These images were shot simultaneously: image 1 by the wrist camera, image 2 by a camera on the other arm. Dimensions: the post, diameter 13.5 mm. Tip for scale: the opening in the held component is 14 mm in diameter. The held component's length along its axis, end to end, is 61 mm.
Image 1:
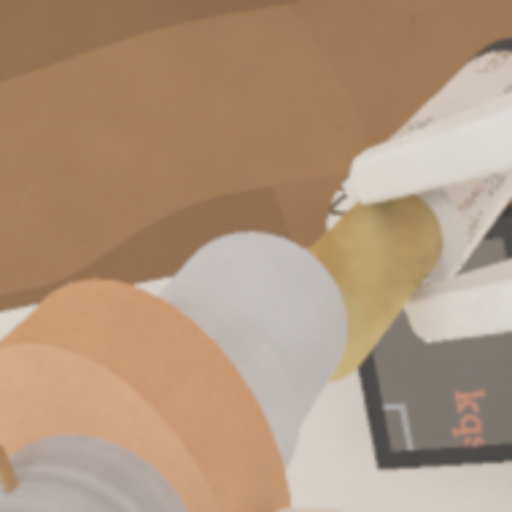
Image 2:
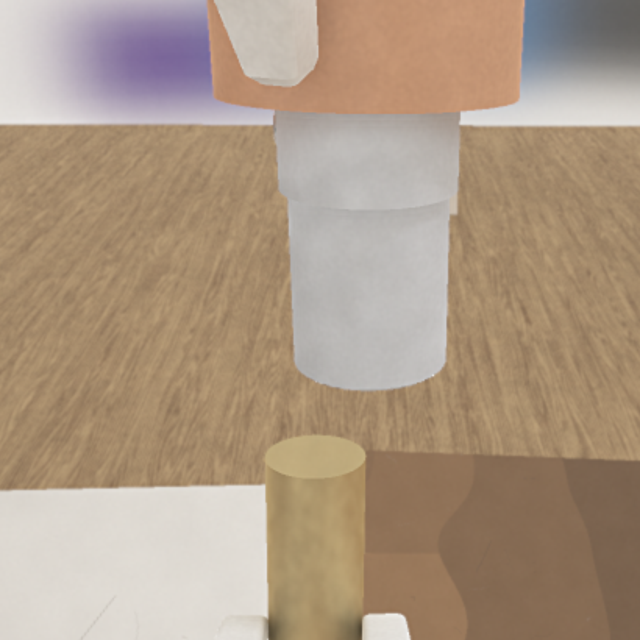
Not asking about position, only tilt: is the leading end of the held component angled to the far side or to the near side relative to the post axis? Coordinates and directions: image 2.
far side

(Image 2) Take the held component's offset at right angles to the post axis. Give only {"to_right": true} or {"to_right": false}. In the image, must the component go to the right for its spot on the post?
{"to_right": false}

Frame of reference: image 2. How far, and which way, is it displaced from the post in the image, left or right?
7.0 mm right

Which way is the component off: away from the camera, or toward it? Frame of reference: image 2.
toward

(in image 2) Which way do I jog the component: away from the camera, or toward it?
away

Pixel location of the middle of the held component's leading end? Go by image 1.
[260, 317]

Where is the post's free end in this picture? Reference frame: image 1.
[312, 329]

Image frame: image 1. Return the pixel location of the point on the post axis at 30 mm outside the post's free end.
[211, 445]

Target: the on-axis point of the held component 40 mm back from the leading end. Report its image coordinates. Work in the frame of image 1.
[120, 500]

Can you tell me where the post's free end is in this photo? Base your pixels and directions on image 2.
[315, 455]

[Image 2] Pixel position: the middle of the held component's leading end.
[370, 359]

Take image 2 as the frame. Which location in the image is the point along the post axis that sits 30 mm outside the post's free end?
[315, 237]

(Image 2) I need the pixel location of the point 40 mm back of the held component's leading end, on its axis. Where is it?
[367, 31]

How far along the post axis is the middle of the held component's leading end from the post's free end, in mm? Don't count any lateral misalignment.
14.8 mm

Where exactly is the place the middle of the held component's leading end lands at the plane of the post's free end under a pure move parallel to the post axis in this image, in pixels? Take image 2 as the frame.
[368, 463]

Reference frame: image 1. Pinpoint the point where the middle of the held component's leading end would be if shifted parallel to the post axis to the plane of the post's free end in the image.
[307, 268]
